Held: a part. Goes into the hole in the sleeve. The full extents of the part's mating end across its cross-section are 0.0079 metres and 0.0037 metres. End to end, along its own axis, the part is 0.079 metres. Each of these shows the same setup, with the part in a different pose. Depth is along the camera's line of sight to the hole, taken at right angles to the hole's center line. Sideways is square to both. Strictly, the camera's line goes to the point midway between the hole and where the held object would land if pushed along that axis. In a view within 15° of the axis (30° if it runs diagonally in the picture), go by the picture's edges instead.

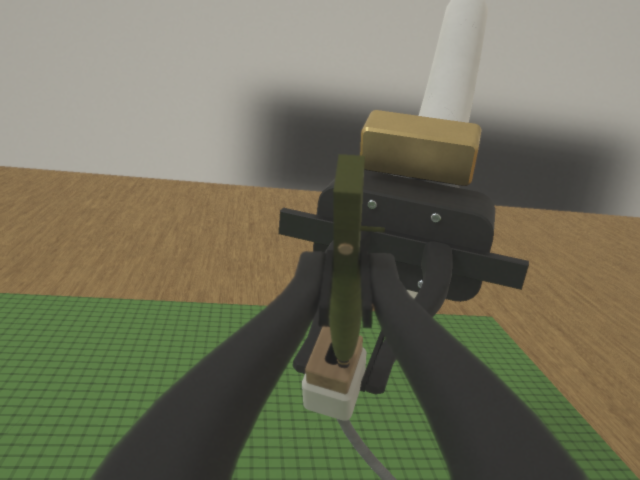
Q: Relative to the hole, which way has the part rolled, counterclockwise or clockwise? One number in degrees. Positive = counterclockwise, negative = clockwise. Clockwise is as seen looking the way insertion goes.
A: 12
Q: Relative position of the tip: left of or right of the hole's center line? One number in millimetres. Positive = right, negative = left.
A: 3.0
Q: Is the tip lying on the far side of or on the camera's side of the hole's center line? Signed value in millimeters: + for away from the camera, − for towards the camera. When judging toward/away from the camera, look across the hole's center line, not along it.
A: -4.0
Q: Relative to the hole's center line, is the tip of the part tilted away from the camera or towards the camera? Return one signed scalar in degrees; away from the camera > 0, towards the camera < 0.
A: 4
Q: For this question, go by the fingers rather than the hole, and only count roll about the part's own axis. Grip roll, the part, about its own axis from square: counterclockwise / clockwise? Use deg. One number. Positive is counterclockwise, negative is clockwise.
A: -4
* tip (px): (344, 359)
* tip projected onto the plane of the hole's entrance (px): (344, 363)
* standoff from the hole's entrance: 2.2 mm

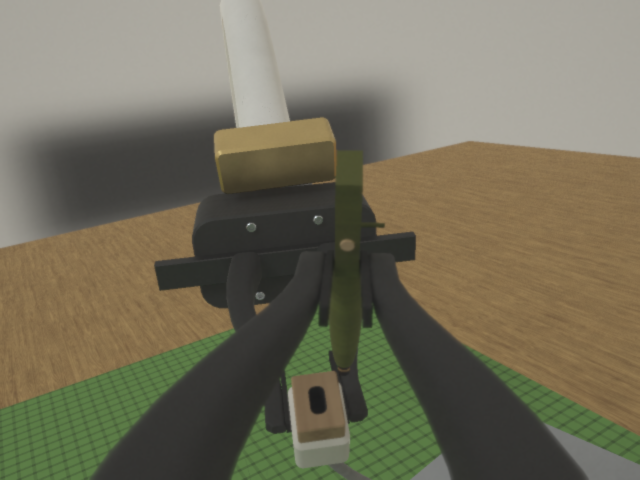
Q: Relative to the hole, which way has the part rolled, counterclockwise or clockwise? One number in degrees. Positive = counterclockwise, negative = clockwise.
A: -11
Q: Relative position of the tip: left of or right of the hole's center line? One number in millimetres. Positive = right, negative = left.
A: 8.1
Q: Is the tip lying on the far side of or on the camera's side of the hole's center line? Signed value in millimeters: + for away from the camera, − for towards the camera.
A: 10.9
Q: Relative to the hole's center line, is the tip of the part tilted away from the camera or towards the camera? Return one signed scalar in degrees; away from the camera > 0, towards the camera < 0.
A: 0
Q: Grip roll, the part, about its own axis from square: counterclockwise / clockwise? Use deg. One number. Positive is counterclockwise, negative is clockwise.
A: 0
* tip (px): (343, 367)
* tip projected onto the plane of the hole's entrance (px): (343, 367)
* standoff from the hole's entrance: 0.1 mm

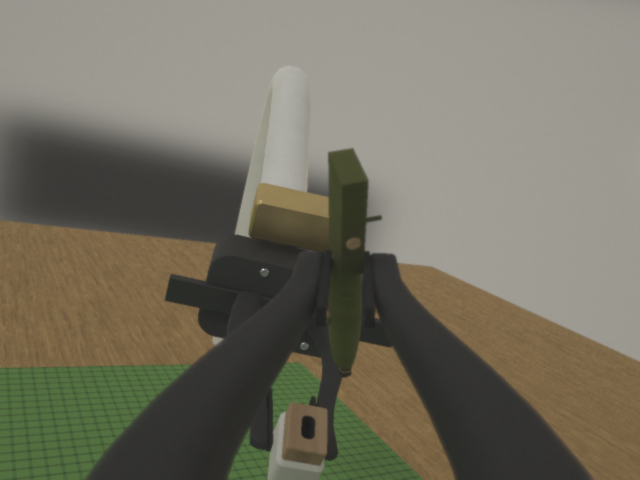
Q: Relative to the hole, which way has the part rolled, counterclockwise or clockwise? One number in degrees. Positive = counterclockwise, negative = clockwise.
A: 16
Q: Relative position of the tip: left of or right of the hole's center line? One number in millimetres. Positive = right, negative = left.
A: 1.9
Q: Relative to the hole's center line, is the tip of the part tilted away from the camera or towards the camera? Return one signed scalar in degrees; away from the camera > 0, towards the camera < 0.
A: 13
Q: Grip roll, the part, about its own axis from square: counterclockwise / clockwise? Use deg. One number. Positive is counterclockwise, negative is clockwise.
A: 17
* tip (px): (343, 369)
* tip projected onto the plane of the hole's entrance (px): (313, 429)
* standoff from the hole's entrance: 34.8 mm

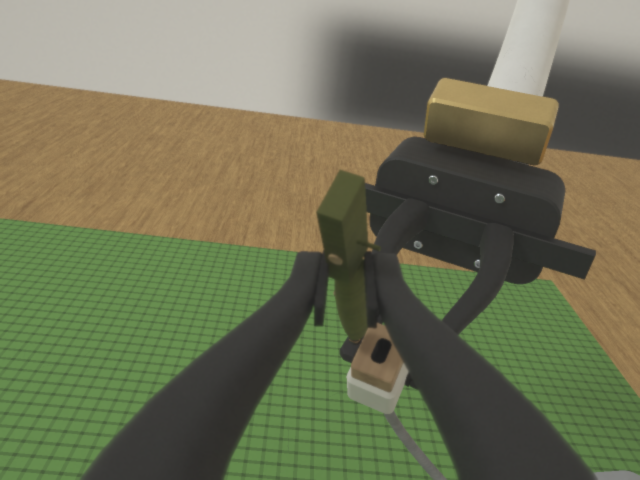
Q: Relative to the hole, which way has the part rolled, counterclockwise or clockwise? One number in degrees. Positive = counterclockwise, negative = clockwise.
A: 0
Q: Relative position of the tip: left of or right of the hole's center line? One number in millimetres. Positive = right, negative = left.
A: -7.6
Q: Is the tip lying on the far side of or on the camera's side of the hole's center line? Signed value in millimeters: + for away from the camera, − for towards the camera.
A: 3.5
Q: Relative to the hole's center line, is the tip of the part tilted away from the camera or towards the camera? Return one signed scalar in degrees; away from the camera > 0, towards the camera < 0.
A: 7
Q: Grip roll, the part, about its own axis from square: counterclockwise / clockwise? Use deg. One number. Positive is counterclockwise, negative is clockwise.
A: -23
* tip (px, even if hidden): (358, 335)
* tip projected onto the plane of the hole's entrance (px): (358, 340)
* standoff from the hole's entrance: 2.9 mm

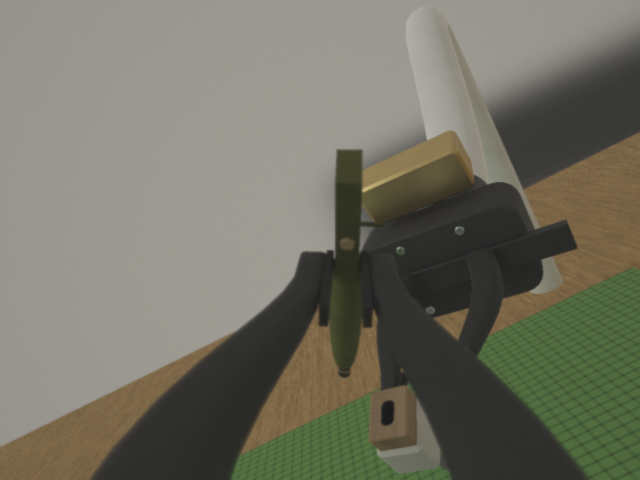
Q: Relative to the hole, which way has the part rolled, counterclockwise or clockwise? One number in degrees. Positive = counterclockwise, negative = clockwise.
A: 3
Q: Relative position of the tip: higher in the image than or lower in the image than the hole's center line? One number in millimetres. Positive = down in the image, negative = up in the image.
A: -0.3
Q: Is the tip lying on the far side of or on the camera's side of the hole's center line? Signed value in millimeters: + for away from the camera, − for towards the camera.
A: 1.3
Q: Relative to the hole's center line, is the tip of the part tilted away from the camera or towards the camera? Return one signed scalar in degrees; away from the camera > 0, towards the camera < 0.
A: 23
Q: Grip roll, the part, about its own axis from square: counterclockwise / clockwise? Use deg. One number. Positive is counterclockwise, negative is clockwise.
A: 0
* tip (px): (344, 369)
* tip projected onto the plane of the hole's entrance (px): (385, 410)
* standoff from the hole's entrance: 27.5 mm

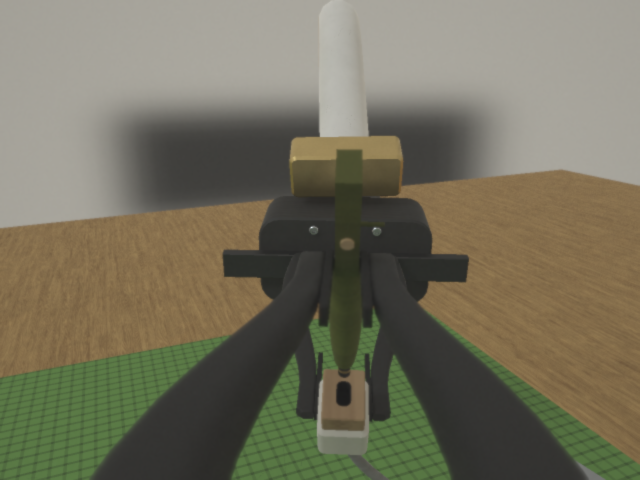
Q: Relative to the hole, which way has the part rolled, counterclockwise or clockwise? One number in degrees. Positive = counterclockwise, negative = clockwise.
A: 0
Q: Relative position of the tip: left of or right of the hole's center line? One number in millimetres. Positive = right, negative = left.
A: 0.0
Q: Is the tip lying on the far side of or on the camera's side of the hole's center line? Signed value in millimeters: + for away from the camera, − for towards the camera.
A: 0.0
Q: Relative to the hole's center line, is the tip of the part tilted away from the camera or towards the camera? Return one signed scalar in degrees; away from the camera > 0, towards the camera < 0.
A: 0
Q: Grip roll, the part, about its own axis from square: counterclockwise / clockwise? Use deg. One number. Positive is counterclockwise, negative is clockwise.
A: 0
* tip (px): (344, 369)
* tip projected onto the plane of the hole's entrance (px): (343, 393)
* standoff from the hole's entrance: 14.9 mm

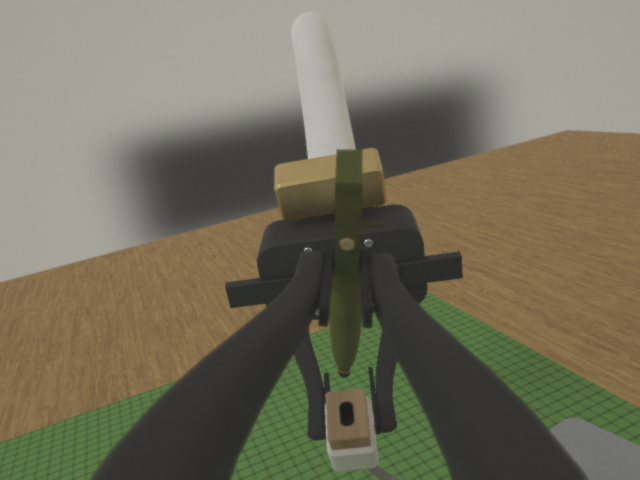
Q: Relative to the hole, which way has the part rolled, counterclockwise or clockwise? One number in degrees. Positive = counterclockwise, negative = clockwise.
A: -5
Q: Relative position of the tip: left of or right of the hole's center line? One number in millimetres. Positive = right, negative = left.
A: 2.6
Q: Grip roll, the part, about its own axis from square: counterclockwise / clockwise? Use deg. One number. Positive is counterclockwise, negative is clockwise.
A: 0
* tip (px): (344, 369)
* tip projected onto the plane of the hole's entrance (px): (354, 412)
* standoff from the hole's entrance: 28.8 mm
